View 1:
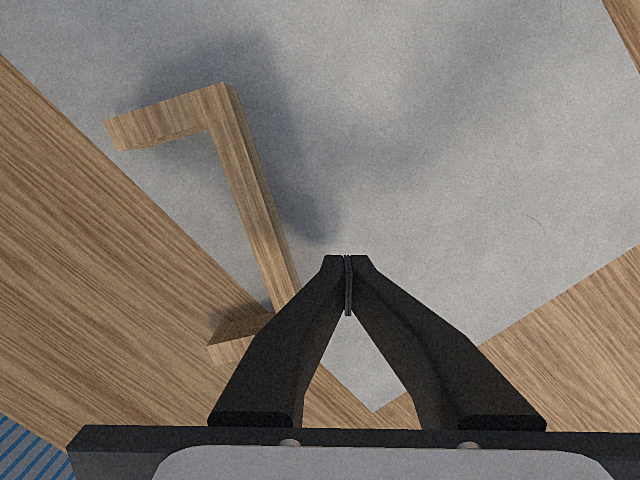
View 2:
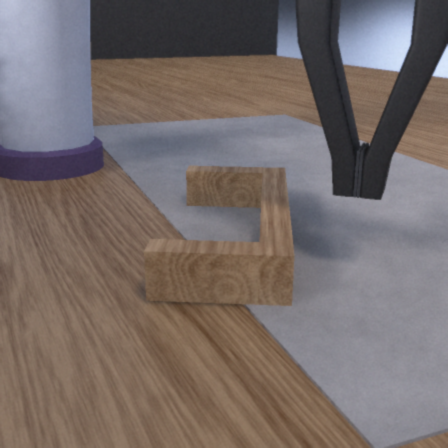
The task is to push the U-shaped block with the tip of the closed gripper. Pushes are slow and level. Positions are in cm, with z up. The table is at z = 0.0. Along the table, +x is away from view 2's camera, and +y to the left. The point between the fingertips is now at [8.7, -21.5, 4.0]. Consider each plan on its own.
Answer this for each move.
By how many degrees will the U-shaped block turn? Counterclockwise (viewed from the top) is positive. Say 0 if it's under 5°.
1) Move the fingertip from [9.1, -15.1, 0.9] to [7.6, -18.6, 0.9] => 19
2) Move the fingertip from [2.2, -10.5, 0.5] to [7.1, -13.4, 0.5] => 0
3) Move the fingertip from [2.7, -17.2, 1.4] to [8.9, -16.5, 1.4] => 0
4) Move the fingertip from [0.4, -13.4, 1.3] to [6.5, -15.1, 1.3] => 0
